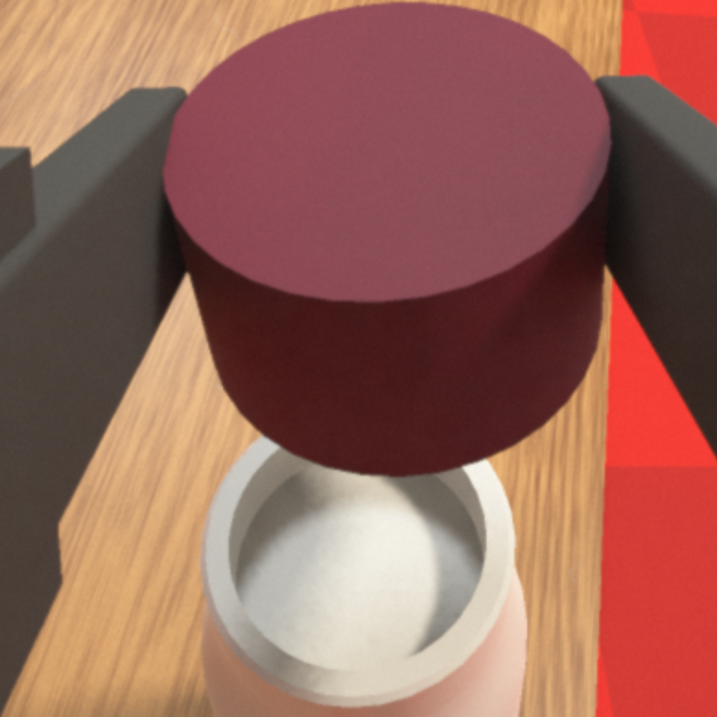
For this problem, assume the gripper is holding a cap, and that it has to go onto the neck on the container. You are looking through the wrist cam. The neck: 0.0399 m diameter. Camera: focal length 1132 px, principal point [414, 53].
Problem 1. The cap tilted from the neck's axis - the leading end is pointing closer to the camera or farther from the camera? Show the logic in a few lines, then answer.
If it were straight, the cap would be seen about 37° from end-on
It's seen about 41° from end-on
Its tail end leans 41 - 37 = 4° farther from the camera, so its leading end points closer to the camera
Answer: closer
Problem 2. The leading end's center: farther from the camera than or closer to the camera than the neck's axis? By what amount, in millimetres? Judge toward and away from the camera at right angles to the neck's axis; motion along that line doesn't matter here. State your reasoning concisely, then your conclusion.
Leading end at [404, 302], neck at [357, 533]
Gap along the axis ≈ 33.6 mm
Pushed straight on, it lands at [407, 458]
Its miss has a component of 72.1 px farther from the camera
Scale that way ≈ 7.23 px/mm
Offset = 72.1 / 7.23 = 10.0 mm
Answer: 10.0 mm farther
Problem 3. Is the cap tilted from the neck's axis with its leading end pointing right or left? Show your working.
Leading end at [404, 302]
20 mm back along its center line: [390, 175]
If it were straight, that would be at [402, 182]
The difference has a component of 11.5 px left
At about 9.64 px/mm, that's 11.5 / 9.64 = 1.2 mm
Its tail end leans asin(1.2 / 20) = 3° that way, so its leading end points right
Answer: right
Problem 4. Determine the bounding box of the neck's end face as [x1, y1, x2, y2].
[206, 401, 508, 696]
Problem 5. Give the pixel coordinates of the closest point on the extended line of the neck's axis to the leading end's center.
[346, 381]
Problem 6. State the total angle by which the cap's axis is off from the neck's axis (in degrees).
5
